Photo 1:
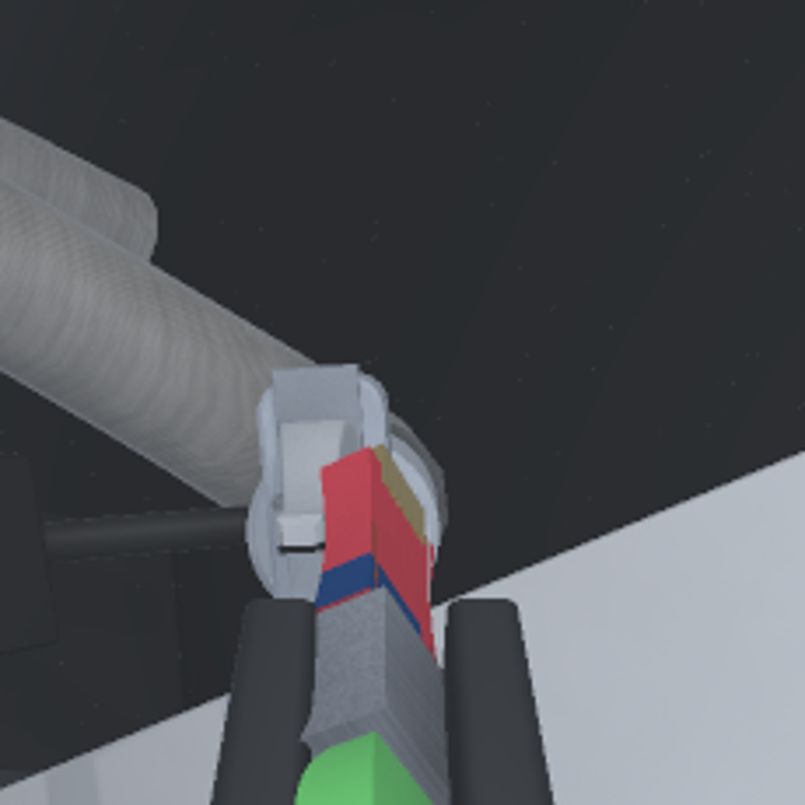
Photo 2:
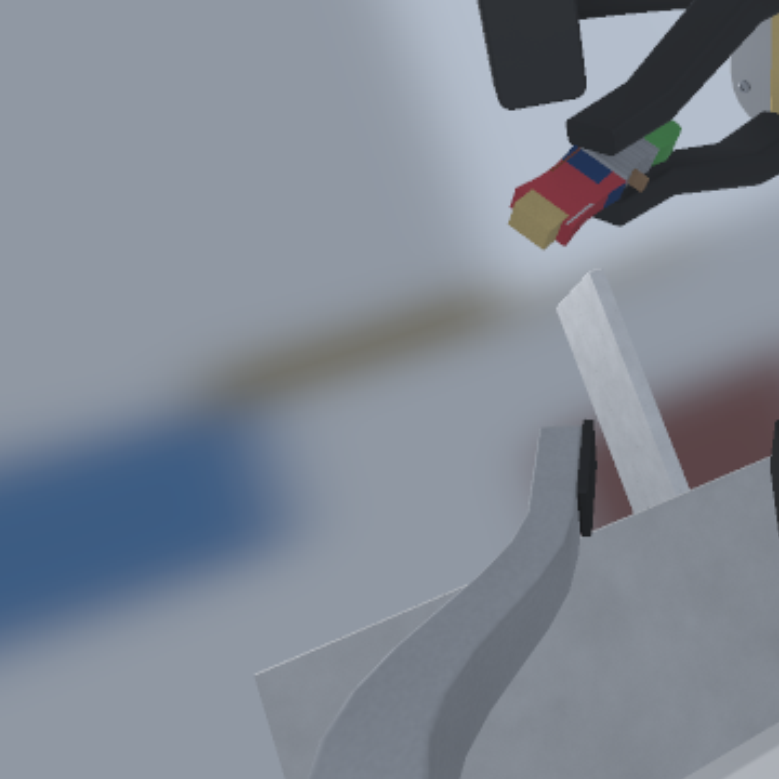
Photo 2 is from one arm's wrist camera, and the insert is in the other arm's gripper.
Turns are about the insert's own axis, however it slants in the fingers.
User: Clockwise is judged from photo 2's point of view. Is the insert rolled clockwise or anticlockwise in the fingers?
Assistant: clockwise
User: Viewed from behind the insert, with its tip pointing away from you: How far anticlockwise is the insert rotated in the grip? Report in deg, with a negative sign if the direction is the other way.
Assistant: 28
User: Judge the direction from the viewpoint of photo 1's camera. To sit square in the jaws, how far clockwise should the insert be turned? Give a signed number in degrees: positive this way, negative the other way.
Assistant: 28
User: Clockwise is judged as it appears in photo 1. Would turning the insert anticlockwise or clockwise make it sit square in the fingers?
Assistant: clockwise
